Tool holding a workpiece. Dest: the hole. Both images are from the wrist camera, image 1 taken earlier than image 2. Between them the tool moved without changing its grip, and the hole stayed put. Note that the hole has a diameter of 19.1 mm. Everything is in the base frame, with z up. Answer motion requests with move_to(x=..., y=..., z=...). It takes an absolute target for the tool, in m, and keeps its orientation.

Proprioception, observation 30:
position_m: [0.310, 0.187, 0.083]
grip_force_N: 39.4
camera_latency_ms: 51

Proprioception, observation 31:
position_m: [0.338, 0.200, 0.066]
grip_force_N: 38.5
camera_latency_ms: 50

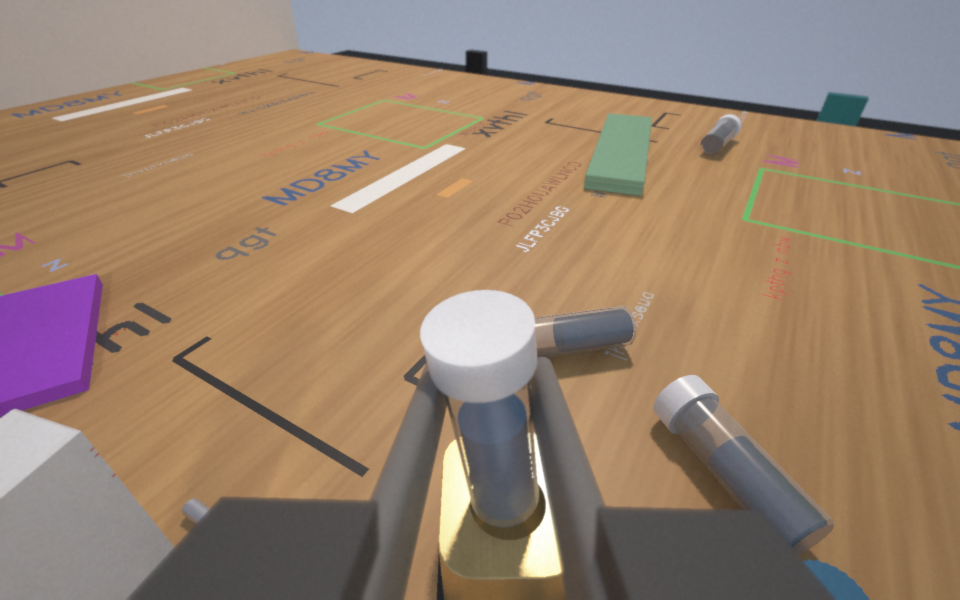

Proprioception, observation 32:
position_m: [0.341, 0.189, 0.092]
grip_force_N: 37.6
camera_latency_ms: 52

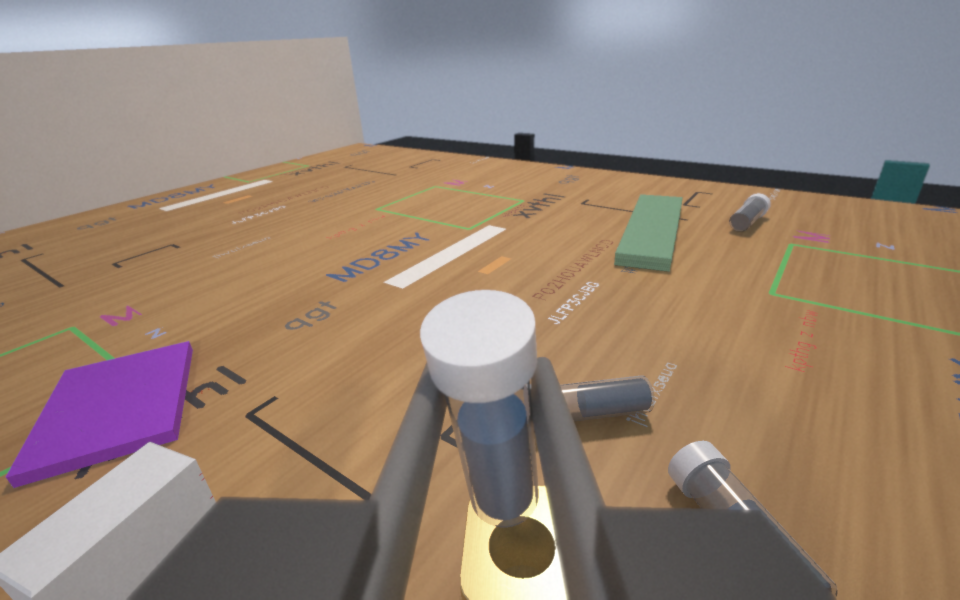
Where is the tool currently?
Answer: [0.341, 0.189, 0.092]
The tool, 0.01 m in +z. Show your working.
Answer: Now at [0.341, 0.189, 0.092]
Move by [0.000, 0.000, 0.010]
x: 0.341 + 0.000 = 0.341
y: 0.189 + 0.000 = 0.189
z: 0.092 + 0.010 = 0.102
Answer: move_to(x=0.341, y=0.189, z=0.102)
